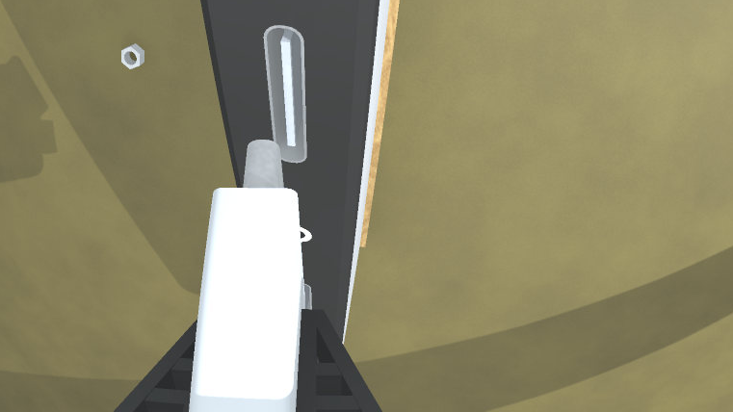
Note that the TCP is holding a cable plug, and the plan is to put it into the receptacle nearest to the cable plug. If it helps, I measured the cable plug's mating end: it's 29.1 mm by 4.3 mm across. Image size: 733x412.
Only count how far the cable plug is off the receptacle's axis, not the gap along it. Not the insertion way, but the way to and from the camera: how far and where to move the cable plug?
7.2 mm closer to the camera
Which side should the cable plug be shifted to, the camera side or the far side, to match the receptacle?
The camera side, 7.2 mm.
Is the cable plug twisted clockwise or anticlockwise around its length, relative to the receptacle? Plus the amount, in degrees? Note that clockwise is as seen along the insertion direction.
0°
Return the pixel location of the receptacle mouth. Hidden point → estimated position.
(287, 102)
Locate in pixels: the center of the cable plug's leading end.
(271, 199)
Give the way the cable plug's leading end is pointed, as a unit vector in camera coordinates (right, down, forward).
[-0.01, -0.77, 0.64]
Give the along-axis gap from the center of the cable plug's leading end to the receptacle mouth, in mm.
13.2 mm
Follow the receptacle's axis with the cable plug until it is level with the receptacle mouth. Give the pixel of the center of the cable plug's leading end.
(289, 133)
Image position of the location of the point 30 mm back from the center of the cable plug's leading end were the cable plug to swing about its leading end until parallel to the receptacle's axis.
(219, 393)
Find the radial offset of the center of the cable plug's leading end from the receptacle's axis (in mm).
7.4 mm
